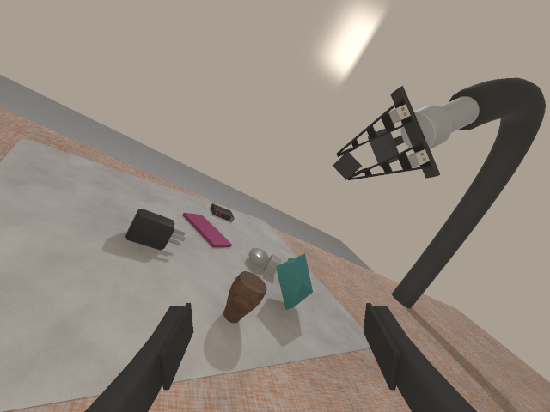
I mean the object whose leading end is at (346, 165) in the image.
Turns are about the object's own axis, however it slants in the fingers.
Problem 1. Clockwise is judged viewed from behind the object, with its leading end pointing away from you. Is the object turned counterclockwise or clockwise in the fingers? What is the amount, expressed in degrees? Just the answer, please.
clockwise, 19°

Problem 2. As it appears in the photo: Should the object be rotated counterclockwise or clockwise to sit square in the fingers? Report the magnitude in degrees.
clockwise, 19°

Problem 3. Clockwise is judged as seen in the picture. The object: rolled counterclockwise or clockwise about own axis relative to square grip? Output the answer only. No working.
counterclockwise

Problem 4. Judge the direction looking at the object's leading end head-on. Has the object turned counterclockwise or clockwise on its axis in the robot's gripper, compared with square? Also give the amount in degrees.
counterclockwise, 19°
